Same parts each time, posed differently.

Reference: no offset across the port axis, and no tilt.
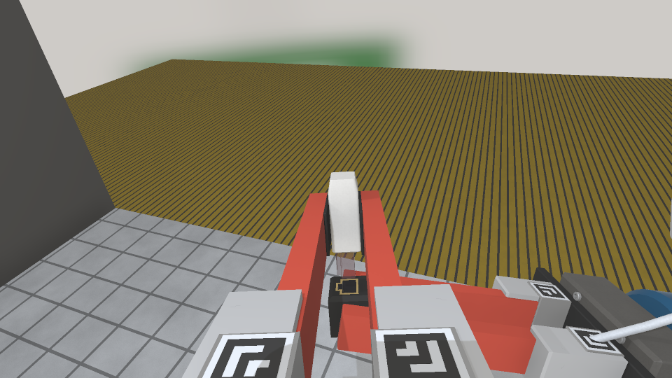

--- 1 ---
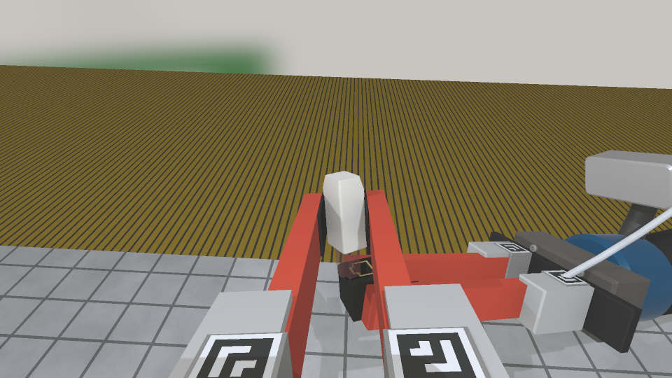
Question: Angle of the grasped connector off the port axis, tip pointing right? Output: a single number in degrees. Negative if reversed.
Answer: 0

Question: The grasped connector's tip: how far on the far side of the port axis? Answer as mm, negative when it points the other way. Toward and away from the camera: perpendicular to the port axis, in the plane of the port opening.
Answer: -4

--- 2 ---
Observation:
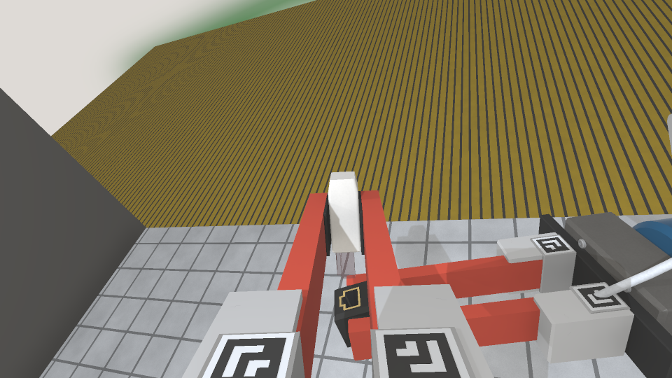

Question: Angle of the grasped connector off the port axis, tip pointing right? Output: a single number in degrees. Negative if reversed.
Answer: -18

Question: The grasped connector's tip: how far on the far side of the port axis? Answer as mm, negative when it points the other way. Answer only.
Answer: -2

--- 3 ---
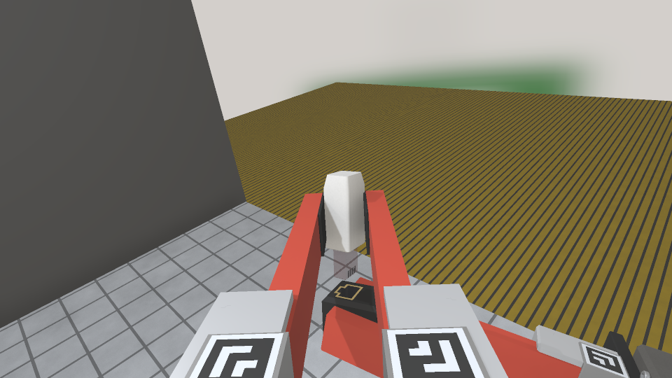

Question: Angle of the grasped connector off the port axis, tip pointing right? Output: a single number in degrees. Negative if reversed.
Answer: 0

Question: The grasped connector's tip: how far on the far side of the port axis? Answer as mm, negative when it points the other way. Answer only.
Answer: 0
